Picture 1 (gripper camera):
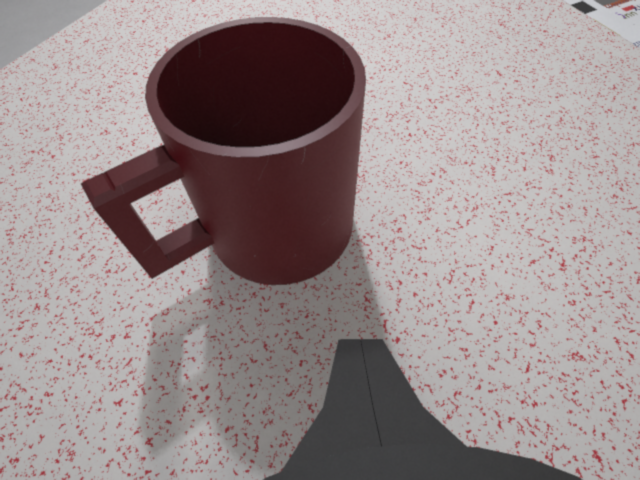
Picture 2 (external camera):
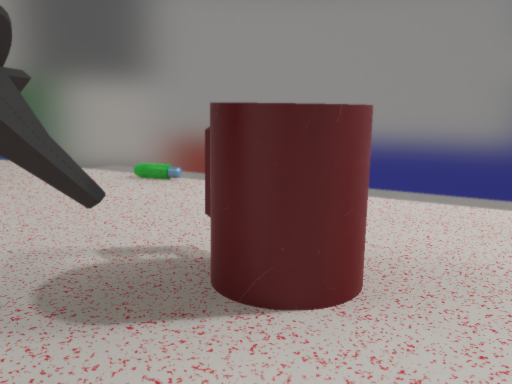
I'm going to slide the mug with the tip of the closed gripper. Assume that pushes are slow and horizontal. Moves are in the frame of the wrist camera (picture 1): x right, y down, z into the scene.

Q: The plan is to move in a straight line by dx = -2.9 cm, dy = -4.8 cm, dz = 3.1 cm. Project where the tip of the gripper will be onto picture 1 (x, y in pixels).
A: (274, 196)

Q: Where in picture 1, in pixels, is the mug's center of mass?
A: (260, 179)

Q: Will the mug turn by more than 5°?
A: No.

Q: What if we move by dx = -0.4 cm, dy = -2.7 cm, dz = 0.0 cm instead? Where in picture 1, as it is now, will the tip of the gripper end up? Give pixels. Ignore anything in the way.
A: (346, 253)

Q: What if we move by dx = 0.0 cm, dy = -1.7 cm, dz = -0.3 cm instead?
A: (361, 289)

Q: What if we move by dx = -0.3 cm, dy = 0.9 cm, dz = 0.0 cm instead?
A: (351, 374)

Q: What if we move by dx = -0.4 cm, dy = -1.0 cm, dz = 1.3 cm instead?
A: (344, 302)

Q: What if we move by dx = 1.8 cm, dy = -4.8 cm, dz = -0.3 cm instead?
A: (424, 181)

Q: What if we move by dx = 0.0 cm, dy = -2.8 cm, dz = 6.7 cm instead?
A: (345, 246)

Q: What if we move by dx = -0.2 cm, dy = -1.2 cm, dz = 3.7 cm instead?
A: (344, 289)
